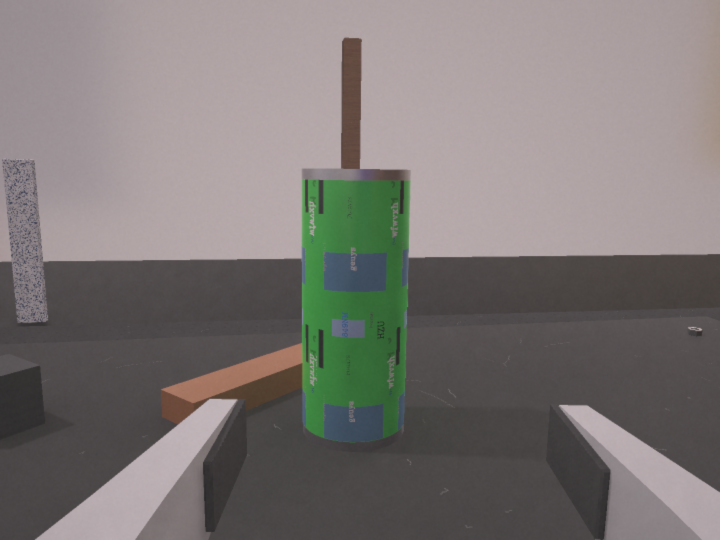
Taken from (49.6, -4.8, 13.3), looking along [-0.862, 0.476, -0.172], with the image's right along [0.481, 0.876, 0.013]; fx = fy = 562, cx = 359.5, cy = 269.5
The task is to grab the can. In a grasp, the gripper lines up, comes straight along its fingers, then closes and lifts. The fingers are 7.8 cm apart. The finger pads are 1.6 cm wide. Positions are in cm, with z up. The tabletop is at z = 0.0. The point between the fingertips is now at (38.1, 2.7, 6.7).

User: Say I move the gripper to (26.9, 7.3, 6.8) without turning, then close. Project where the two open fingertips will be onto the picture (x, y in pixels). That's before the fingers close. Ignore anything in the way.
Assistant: (269, 309) and (435, 311)

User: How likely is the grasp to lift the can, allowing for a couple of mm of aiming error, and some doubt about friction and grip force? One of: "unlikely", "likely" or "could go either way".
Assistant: unlikely

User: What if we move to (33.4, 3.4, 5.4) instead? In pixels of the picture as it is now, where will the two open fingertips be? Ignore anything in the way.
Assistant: (224, 402) and (453, 406)

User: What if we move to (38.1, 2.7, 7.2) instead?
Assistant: (246, 408) and (548, 413)

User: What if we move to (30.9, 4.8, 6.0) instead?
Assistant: (243, 359) and (444, 362)

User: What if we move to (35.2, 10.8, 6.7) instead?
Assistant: (435, 351) and (645, 354)

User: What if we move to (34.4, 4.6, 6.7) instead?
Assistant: (268, 371) and (502, 375)
